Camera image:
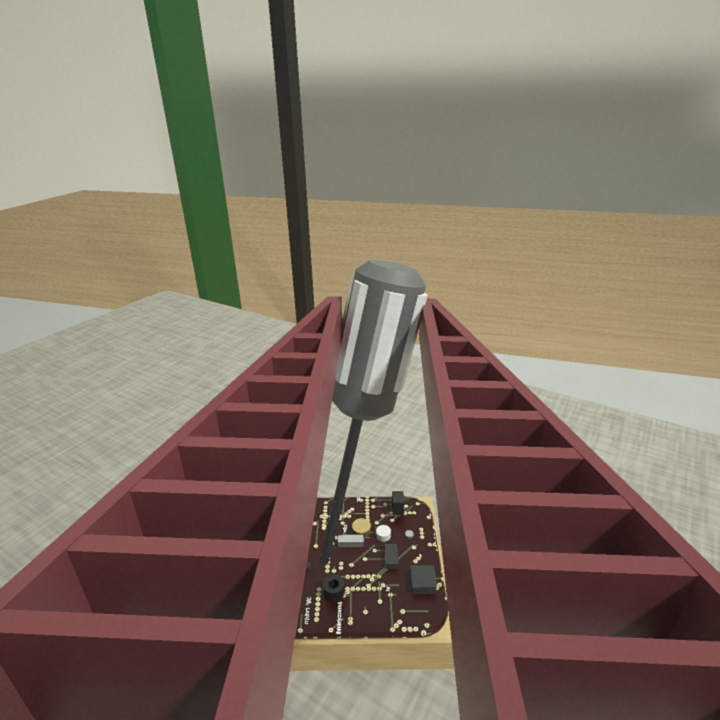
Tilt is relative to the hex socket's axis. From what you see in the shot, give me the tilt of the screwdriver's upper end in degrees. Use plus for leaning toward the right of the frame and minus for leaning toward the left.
14.0°

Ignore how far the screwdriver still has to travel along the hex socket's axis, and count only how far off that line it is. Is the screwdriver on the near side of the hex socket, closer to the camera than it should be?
No

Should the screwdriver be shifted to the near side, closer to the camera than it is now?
Yes

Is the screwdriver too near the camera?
No

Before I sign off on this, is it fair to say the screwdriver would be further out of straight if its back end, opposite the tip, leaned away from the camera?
Yes

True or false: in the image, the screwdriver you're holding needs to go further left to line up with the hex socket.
False
